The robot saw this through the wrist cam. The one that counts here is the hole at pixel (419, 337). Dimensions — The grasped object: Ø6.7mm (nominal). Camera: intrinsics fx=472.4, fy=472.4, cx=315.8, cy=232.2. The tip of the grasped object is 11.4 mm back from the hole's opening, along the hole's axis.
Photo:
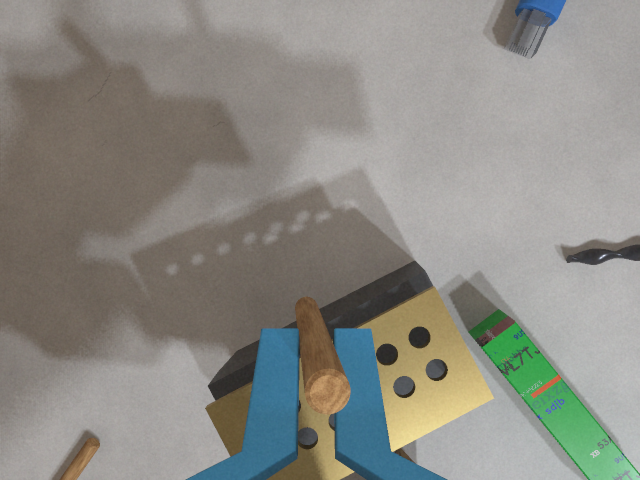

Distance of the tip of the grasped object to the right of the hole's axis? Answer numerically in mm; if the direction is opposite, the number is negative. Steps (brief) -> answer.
Tip at [306, 307], hole at [419, 337]
Gap along the axis ≈ 11.4 mm
Pushed straight in, it lands at [307, 302]
Its miss has a component of 112.2 px to the left
Scale that way ≈ 3.12 px/mm
Offset = 112.2 / 3.12 = 36.0 mm
Answer: -36.0
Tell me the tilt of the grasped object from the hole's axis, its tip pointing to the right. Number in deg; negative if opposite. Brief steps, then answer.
Tip at [306, 307]
50 mm back along its center line: [317, 352]
If it were straight, that would be at [299, 348]
The difference has a component of 18.5 px to the right
At about 5.24 px/mm, that's 18.5 / 5.24 = 3.5 mm
Its rear end leans asin(3.5 / 50) = 4° that way, so its tip points to the left
Answer: -4
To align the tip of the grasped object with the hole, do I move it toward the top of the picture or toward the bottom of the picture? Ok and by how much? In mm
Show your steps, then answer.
Tip at [306, 307], hole at [419, 337]
Gap along the axis ≈ 11.4 mm
Pushed straight in, it lands at [307, 302]
Its miss has a component of 35.4 px toward the top of the picture
Scale that way ≈ 3.12 px/mm
Offset = 35.4 / 3.12 = 11.3 mm
Answer: down, 11.3 mm
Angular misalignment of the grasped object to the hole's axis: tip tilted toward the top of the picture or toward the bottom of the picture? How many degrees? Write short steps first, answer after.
Tip at [306, 307]
50 mm back along its center line: [317, 352]
If it were straight, that would be at [299, 348]
The difference has a component of 4.5 px toward the bottom of the picture
At about 5.24 px/mm, that's 4.5 / 5.24 = 0.9 mm
Its rear end leans asin(0.9 / 50) = 1° that way, so its tip points toward the top of the picture
Answer: up, 1°
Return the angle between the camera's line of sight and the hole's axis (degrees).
17°
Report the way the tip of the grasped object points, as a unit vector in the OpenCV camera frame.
[-0.06, -0.01, 1.00]
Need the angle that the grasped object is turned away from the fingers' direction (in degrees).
56°
